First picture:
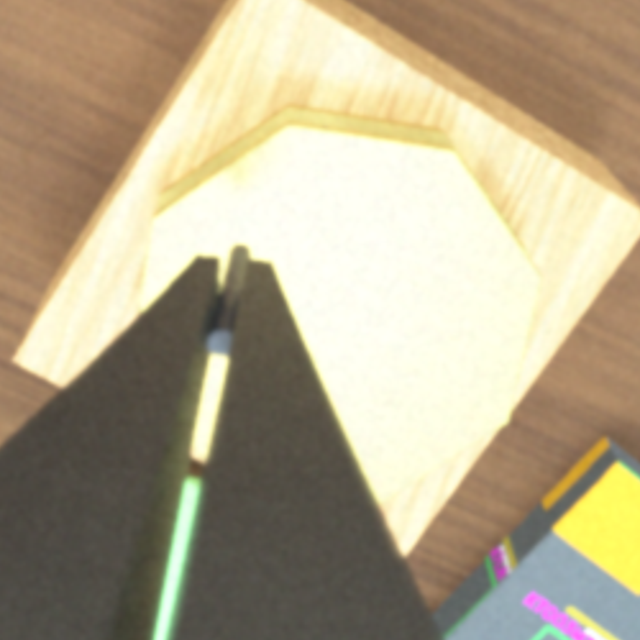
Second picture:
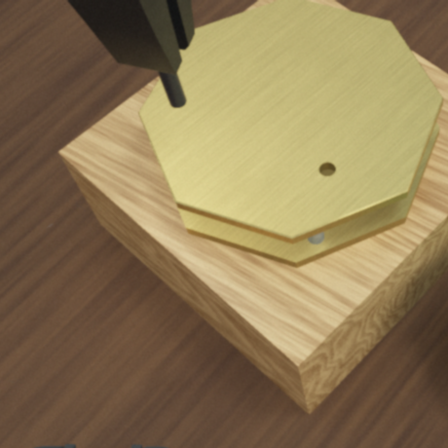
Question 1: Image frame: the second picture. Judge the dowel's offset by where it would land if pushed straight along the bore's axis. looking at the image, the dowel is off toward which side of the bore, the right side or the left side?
the left side
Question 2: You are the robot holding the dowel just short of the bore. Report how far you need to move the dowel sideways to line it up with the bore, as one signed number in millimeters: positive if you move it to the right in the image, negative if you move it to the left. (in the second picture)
+36.9 mm
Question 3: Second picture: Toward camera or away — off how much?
17.4 mm away from the camera.
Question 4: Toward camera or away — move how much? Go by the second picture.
17.4 mm toward the camera.
